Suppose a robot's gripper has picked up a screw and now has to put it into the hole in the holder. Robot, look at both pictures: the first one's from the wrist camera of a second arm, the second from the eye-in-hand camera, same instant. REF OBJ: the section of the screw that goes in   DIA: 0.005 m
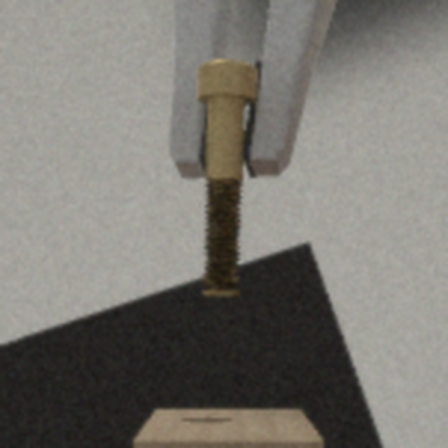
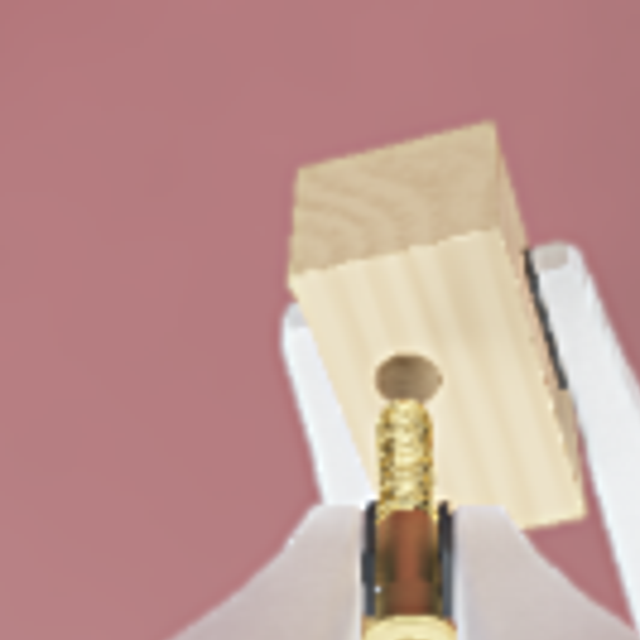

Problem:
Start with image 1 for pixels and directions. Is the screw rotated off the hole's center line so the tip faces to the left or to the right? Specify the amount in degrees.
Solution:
1.7° left

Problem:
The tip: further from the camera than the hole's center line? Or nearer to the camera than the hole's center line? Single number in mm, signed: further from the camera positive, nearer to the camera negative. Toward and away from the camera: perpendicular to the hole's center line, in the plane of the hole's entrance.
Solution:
7

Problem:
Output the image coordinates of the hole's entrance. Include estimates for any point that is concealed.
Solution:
(207, 420)

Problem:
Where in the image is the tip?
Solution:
(220, 294)

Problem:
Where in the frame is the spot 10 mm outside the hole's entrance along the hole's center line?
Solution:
(206, 339)

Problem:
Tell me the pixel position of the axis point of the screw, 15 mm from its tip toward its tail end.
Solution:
(224, 177)

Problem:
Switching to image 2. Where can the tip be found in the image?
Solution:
(404, 421)

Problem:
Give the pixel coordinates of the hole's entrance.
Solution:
(407, 380)

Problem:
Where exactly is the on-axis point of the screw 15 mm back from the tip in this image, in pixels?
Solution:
(407, 533)

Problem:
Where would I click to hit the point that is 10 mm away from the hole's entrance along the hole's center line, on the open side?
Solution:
(408, 447)

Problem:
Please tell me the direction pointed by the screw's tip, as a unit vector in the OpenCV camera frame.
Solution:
[-0.02, -0.59, 0.81]

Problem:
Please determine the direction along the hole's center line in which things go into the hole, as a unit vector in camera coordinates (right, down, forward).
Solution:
[0.00, -0.62, 0.78]

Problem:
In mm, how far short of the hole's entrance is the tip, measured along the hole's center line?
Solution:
16 mm

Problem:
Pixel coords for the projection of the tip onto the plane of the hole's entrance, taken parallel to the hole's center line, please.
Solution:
(404, 316)

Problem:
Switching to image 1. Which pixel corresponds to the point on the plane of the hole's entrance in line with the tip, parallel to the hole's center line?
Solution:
(221, 414)

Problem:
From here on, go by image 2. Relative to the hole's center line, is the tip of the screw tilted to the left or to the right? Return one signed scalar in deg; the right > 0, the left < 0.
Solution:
-1.1
